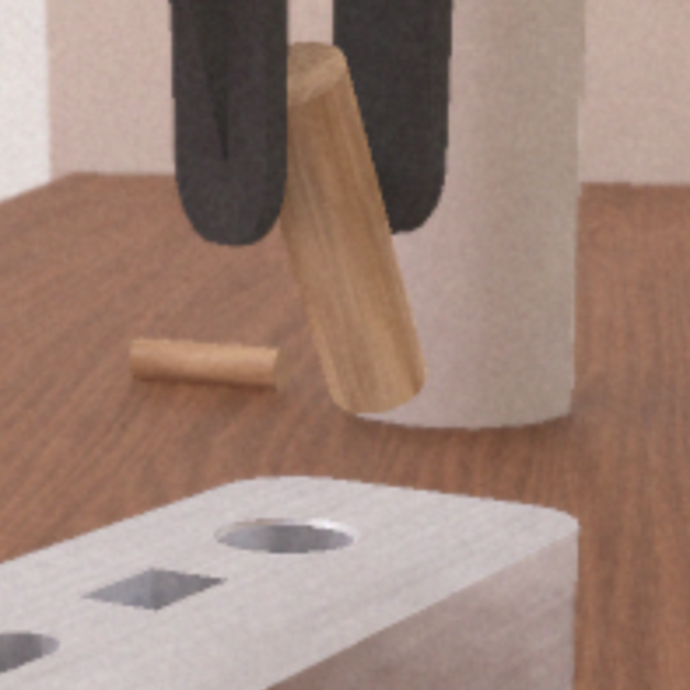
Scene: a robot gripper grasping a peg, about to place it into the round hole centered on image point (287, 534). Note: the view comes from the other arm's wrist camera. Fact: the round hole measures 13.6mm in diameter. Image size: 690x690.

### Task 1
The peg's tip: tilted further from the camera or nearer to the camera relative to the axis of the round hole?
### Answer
further
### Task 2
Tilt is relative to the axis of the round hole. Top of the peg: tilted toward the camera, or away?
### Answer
Toward
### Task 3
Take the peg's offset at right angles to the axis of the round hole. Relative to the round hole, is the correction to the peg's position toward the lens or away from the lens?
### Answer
Toward the lens
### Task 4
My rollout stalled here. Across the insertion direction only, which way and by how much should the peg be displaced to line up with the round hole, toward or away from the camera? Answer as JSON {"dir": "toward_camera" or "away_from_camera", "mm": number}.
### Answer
{"dir": "toward_camera", "mm": 11.5}
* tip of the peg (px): [378, 380]
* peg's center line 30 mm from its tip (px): [311, 143]
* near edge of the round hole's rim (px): [285, 551]
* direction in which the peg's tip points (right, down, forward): [0.22, 0.68, 0.69]
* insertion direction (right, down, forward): [-0.01, 0.97, 0.26]
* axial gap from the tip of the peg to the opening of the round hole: 13.7 mm
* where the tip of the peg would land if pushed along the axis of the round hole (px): [376, 509]
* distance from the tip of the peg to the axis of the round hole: 14.7 mm
